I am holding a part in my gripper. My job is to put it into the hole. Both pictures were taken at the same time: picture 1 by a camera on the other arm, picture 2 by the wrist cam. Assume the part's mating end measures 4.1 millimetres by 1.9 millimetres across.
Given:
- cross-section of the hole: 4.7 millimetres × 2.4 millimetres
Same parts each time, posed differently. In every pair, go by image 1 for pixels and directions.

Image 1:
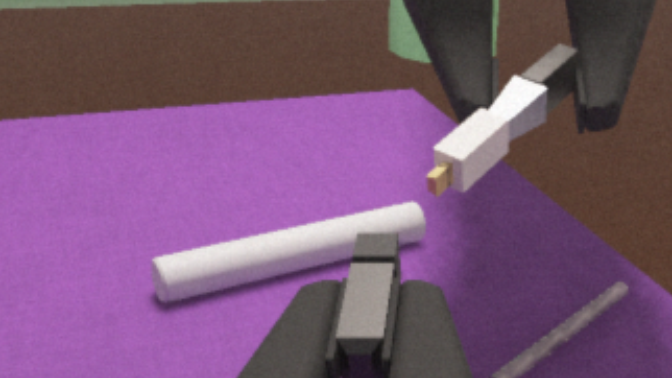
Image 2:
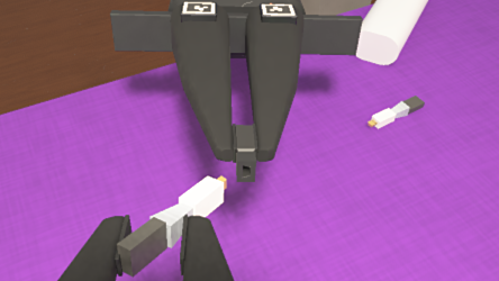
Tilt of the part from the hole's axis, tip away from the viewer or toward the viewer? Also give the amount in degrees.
11° away

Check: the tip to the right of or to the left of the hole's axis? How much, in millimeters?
6.6 mm right

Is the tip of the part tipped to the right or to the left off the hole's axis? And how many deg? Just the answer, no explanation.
33° left
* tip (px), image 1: (431, 185)
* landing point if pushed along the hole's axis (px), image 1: (426, 230)

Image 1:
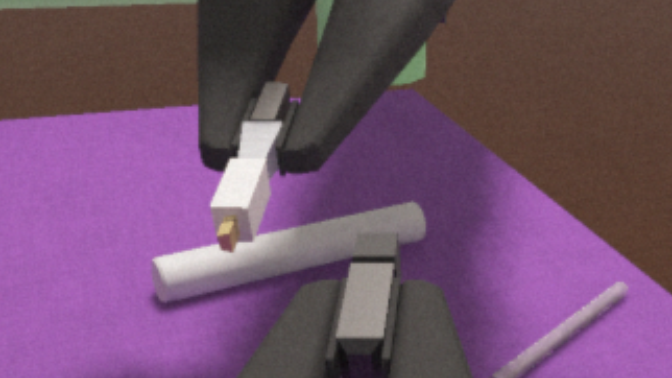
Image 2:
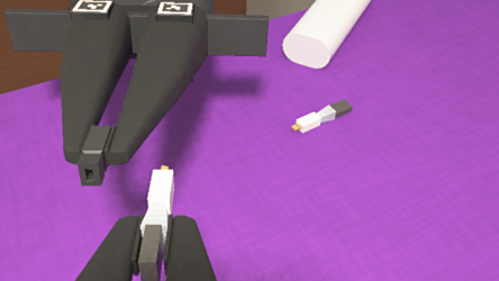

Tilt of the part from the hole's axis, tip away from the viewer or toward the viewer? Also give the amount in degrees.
0°

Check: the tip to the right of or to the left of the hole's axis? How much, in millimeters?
22.9 mm left

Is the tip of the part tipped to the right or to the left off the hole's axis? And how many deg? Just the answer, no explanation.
0°
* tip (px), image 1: (224, 243)
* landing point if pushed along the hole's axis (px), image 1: (224, 243)

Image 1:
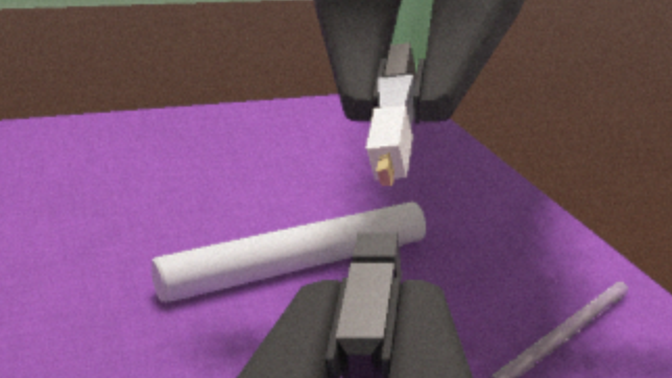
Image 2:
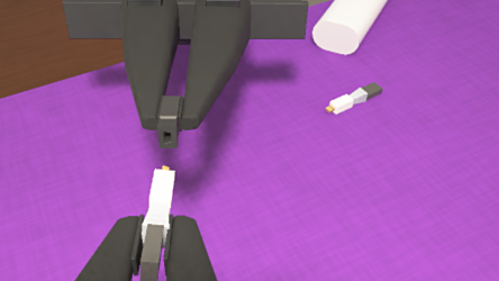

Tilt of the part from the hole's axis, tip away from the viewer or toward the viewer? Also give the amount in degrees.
0°

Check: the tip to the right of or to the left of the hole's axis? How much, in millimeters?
1.4 mm left

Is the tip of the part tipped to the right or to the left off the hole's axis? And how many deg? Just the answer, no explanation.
0°
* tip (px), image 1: (384, 177)
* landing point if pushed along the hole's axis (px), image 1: (370, 252)

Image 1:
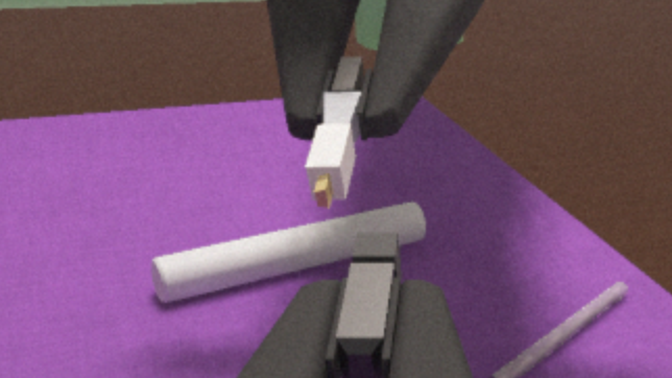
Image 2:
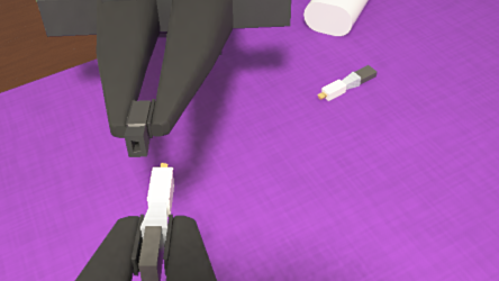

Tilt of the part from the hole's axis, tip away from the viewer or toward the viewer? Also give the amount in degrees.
0°

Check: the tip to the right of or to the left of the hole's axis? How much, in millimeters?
10.8 mm left

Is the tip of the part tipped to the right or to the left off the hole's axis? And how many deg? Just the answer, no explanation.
0°
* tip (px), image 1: (321, 199)
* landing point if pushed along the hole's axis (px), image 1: (308, 249)
